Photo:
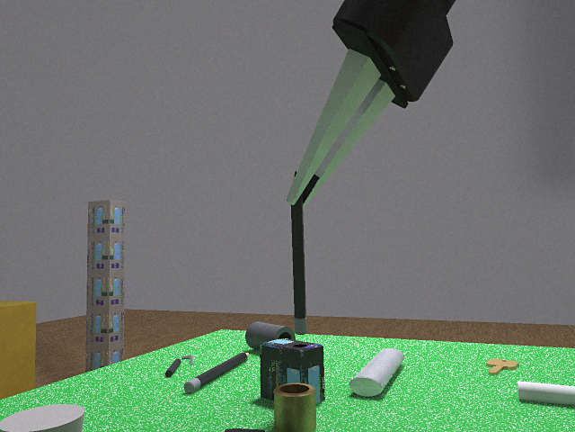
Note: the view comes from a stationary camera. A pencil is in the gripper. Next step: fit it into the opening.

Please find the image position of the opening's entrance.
[300, 345]
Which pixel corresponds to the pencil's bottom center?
[300, 333]
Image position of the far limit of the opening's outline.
[300, 344]
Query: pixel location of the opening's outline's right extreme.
[307, 345]
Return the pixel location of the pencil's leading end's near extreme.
[301, 334]
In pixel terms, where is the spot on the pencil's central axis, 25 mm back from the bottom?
[300, 303]
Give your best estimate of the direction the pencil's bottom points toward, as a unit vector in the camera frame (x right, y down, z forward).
[0.03, 1.00, -0.01]
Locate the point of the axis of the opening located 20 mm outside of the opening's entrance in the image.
[299, 320]
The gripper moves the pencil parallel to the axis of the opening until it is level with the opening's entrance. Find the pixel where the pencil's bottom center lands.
[301, 344]
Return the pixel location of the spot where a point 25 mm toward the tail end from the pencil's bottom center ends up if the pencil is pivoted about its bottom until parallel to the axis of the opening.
[300, 302]
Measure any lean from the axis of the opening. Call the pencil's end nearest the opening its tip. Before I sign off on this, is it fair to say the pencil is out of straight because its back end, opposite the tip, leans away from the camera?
No
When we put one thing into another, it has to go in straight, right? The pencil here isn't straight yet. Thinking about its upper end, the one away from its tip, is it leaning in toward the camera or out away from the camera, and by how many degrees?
In toward the camera, 5 degrees.
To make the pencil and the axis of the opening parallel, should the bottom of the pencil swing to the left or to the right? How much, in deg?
0°
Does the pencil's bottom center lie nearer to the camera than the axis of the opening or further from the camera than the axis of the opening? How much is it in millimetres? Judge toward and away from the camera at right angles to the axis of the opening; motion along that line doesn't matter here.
Unclear from this view: probably between 1.0 mm further and 17.0 mm further. A closer look or another angle would help.
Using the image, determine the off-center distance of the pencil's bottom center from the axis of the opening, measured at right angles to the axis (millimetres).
5.1 mm
